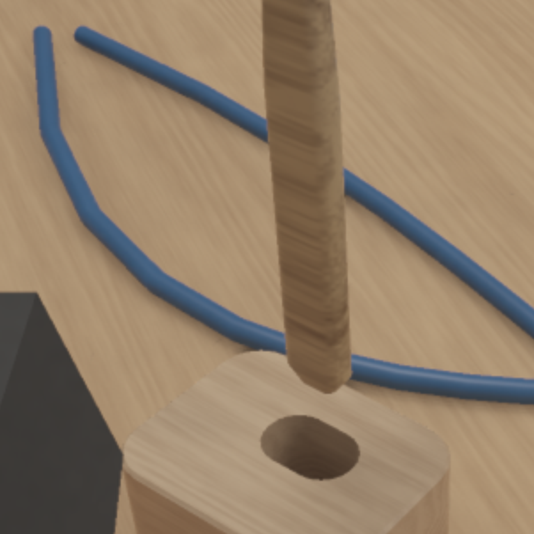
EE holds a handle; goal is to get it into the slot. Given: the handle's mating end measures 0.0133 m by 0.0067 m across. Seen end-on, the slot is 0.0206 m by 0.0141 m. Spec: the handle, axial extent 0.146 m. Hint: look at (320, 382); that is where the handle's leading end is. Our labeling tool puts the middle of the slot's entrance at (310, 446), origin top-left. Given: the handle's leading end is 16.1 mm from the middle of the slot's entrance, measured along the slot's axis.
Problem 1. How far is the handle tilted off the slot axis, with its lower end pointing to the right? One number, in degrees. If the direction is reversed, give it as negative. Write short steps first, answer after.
Lower end at (320, 382)
50 mm back along its center line: (305, 147)
If it were straight, that would be at (305, 148)
The difference has a component of 0.2 px to the left
At about 6.32 px/mm, that's 0.2 / 6.32 = 0.0 mm
Its tail end leans asin(0.0 / 50) = 0° that way
Answer: 0

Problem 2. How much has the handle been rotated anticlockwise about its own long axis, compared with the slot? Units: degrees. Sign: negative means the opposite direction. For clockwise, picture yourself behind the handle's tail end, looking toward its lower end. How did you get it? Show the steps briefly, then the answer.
Across its lower end, its midline runs from (303, 373) to (336, 390)
Matched to the slot, that would run from (303, 373) to (336, 390)
So it's rolled about 0°
Answer: 0
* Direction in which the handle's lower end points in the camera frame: [-0.04, 0.75, 0.66]
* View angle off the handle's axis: 49 degrees
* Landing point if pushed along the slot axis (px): (324, 444)
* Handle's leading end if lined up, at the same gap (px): (305, 384)
